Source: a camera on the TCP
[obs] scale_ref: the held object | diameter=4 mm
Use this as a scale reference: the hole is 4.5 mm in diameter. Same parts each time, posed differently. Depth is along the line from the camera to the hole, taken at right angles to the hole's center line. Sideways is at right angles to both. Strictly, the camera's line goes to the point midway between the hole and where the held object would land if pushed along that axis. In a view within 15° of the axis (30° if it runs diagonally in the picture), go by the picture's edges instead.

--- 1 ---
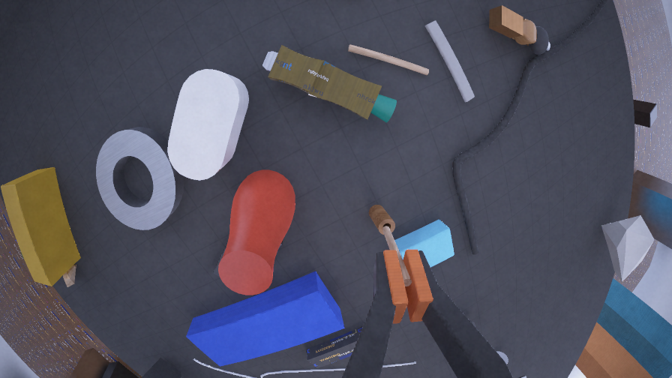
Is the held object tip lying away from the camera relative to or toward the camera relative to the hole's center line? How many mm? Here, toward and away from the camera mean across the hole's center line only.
1 mm away
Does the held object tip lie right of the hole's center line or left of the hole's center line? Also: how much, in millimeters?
1 mm left
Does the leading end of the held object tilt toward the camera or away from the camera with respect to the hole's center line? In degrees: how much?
5° away
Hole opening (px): (386, 227)
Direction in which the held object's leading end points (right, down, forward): [-0.01, -0.31, 0.95]

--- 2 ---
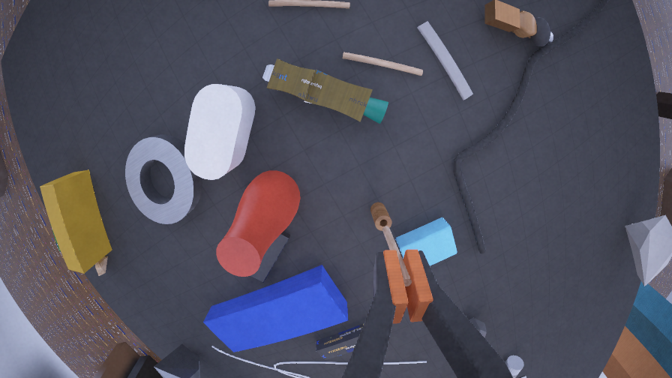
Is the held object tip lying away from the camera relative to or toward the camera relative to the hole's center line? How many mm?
0 mm
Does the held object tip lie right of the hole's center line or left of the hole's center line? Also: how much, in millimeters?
0 mm
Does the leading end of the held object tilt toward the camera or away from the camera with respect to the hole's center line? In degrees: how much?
0°
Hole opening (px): (383, 223)
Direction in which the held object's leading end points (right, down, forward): [-0.01, -0.31, 0.95]

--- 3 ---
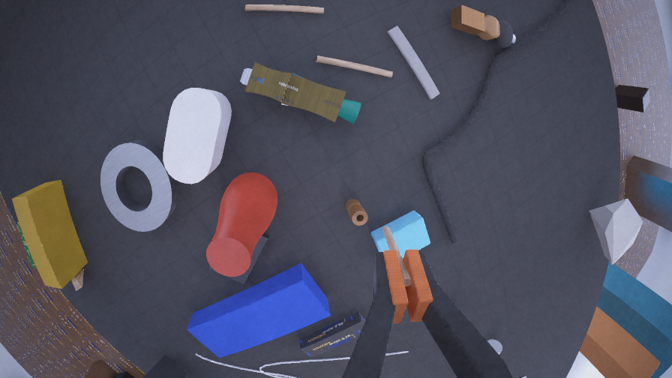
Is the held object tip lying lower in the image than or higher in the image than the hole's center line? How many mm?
1 mm higher
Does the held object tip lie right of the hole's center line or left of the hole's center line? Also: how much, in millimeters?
10 mm right
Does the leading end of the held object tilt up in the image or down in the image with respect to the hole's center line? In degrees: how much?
0°
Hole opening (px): (360, 218)
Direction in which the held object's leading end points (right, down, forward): [-0.01, -0.31, 0.95]
